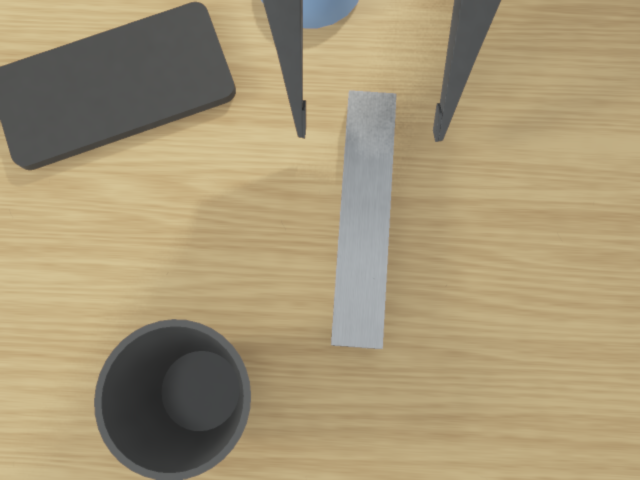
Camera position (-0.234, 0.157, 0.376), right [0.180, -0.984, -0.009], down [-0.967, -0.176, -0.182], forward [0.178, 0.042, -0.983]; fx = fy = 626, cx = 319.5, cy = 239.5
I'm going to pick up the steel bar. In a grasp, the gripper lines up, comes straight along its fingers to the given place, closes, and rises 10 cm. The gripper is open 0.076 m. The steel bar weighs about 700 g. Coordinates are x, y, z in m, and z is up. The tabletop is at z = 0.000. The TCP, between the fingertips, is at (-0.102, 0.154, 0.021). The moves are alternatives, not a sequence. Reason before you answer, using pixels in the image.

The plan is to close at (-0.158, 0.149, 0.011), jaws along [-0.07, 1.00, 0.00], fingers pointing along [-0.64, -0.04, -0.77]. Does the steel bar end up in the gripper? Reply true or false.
Open fingertips: (298, 223) and (426, 238)
Their height above the table: 0.011 m
Way in: clear.
The fingers overlap it by 0.017 m from their tips.
Width at the pads: 0.029 m
Once gripped, the pads press on it head-on.
Weight: about 700 g
Center of mass: (364, 218)
The pads can hold that.
Answer: true

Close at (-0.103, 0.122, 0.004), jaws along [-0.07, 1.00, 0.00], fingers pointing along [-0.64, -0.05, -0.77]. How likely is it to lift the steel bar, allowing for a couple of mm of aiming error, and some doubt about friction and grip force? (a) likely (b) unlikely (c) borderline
Open fingertips: (358, 149) and (481, 162)
Their height above the table: 0.004 m
Way in: a finger hits the steel bar at (360, 107).
Answer: b

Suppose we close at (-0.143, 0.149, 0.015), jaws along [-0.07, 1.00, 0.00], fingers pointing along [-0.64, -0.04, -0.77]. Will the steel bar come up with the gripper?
Open fingertips: (302, 198) and (430, 212)
Their height above the table: 0.015 m
Way in: clear.
The fingers overlap it by 0.012 m from their tips.
Width at the pads: 0.028 m
Once gripped, the pads press on it head-on.
Weight: about 700 g
Center of mass: (364, 218)
The pads can hold that.
Answer: Yes

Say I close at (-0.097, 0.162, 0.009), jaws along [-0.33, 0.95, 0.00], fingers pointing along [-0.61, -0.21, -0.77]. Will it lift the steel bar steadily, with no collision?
Open fingertips: (295, 141) and (417, 123)
Their height above the table: 0.009 m
Way in: clear.
The fingers overlap it by 0.020 m from their tips.
Width at the pads: 0.032 m
Once gripped, the pads press on it about 10° from head-on.
Weight: about 700 g
Center of mass: (364, 218)
That's more twist than the pads can resist.
Answer: No.
